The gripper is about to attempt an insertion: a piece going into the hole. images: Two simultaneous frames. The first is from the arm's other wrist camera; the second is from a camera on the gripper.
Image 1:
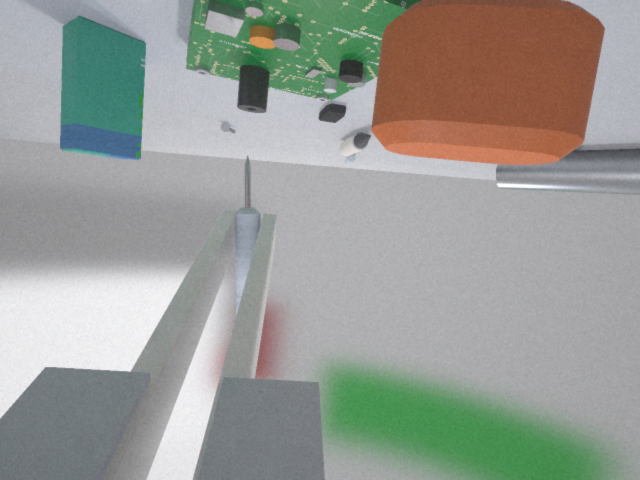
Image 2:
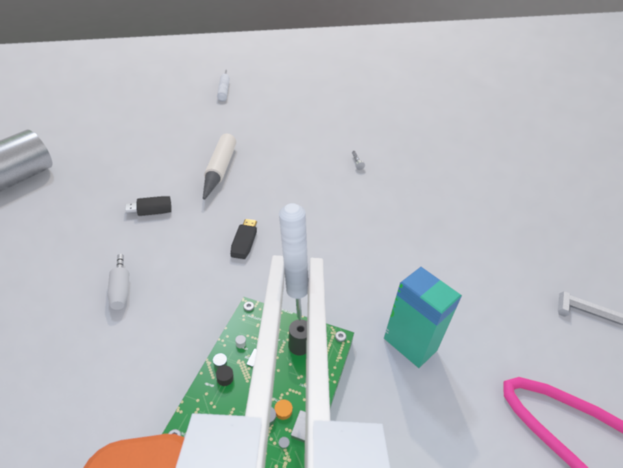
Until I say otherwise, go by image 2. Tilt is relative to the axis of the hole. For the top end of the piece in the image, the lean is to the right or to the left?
left

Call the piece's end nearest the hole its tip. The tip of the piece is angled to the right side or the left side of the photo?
It is angled to the right side.

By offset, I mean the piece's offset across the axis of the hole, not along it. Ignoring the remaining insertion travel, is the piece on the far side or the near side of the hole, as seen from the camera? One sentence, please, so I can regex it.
It is on the near side.

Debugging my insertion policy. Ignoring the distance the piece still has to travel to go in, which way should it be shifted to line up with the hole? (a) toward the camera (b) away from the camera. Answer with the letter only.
b

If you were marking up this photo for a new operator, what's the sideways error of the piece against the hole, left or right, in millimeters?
Left, 0.7 mm

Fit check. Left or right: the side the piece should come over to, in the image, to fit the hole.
Right
